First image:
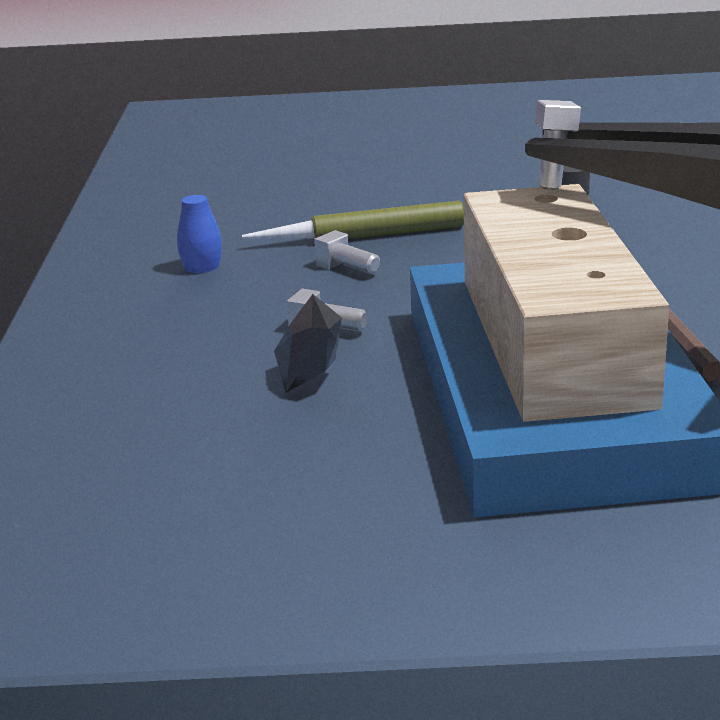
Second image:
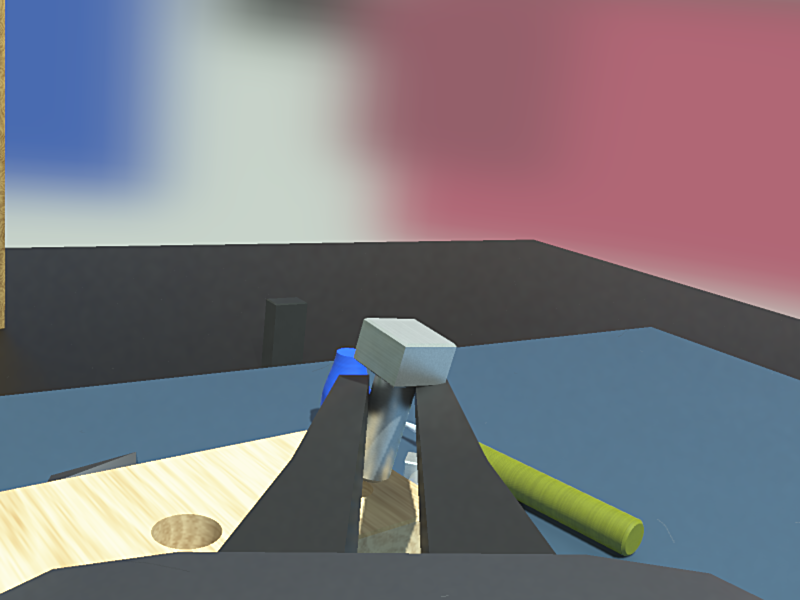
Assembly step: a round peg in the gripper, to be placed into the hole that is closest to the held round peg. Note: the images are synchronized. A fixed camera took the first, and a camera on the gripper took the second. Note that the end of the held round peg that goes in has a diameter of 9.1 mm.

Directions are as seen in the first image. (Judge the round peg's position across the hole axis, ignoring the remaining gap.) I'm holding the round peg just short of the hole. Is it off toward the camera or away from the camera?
It's off away from the camera.

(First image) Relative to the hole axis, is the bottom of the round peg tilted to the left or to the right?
left

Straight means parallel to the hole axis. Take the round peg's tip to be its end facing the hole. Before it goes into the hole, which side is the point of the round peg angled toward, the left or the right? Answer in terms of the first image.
It's angled toward the left.

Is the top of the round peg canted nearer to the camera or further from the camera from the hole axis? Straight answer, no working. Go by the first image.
further

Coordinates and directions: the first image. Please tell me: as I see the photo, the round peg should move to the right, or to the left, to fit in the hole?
To the left

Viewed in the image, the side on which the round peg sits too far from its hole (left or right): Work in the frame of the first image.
Right
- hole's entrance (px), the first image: [546, 198]
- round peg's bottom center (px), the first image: [549, 188]
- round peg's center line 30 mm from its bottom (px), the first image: [557, 112]
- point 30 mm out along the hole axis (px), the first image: [547, 125]
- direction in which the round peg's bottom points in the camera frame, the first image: [-0.06, 0.94, 0.34]
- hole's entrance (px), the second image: [351, 487]
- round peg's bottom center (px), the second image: [368, 474]
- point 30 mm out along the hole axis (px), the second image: [365, 356]
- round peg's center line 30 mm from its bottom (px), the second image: [405, 347]
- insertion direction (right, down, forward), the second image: [-0.11, 0.96, 0.24]
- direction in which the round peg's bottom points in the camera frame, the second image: [-0.27, 0.93, 0.25]
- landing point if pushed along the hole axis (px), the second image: [366, 489]
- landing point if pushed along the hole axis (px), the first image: [549, 196]

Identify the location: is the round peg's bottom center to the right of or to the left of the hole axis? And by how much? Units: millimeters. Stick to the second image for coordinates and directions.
right, 3.2 mm

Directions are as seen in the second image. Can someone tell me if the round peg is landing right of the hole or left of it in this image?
It's landing right of it.
